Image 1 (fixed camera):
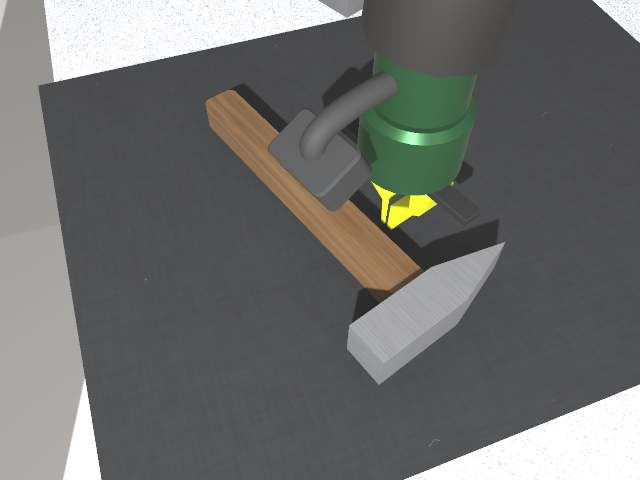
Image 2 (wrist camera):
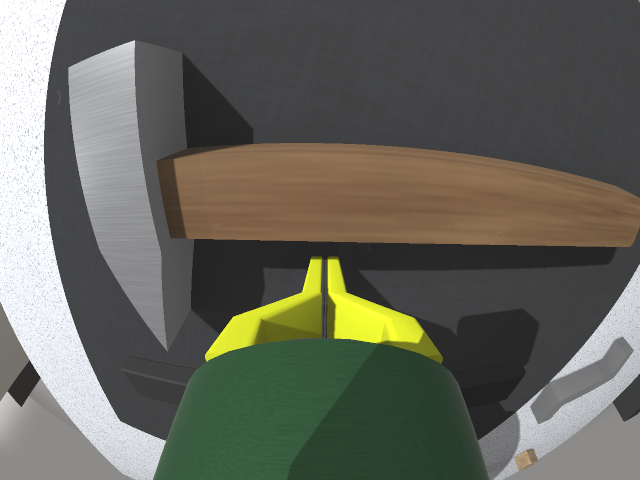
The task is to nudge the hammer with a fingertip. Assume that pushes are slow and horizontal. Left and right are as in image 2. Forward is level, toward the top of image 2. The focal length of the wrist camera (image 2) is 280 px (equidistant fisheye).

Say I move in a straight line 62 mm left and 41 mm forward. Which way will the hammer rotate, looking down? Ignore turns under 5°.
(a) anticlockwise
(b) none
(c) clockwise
b

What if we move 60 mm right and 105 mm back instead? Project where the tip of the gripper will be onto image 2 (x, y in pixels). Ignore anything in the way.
(411, 404)
